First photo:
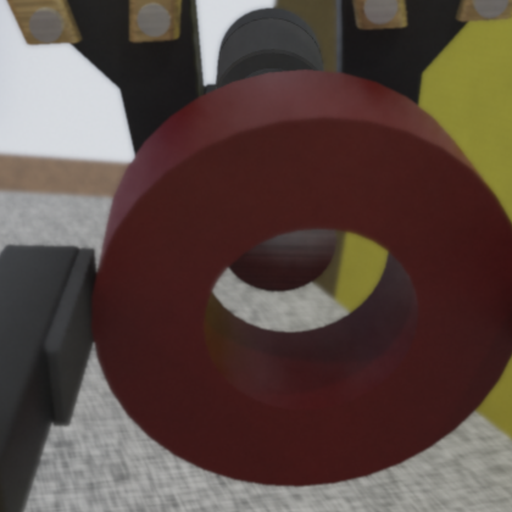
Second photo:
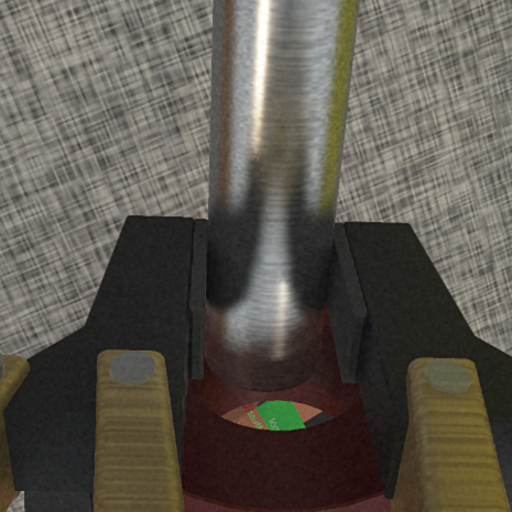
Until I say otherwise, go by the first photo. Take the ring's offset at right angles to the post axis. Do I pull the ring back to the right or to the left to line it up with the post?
left
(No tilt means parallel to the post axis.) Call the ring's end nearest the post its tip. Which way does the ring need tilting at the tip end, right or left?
Right
